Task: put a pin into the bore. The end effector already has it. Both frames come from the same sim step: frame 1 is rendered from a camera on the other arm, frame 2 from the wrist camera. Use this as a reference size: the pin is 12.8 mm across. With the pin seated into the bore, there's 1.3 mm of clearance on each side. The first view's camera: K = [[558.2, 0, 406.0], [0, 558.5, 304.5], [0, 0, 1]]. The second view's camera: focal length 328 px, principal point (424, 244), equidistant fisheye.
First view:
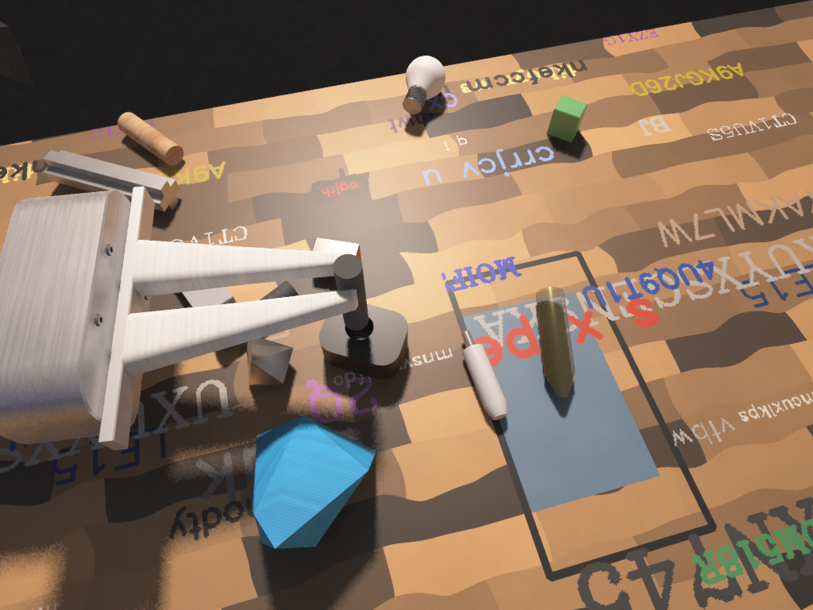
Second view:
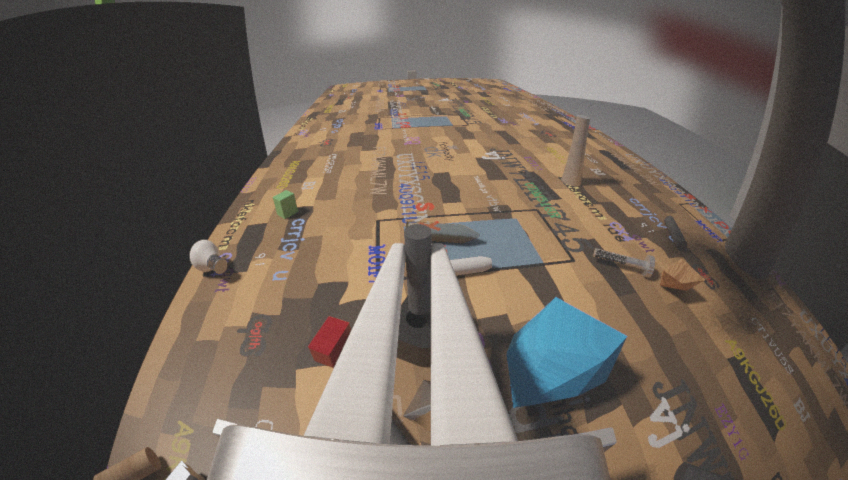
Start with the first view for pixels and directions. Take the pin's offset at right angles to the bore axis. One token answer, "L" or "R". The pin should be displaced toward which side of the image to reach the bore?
R
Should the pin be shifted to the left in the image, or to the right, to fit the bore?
It should be shifted to the right.
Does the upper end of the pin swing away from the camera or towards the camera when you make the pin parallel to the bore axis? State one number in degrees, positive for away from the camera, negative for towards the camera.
0
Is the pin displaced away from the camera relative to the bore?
No
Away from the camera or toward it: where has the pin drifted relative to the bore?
Toward it
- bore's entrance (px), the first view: (359, 327)
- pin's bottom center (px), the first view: (356, 319)
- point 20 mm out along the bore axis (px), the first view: (356, 309)
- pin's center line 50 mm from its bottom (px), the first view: (347, 267)
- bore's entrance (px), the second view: (418, 317)
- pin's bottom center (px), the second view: (419, 306)
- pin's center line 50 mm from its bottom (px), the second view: (417, 233)
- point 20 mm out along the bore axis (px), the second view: (417, 294)
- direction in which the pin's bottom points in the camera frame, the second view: [0.01, 0.80, 0.60]
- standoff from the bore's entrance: 11.2 mm
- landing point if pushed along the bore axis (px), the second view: (420, 319)
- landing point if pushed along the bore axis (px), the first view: (357, 328)
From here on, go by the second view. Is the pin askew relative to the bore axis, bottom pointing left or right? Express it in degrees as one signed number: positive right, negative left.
0
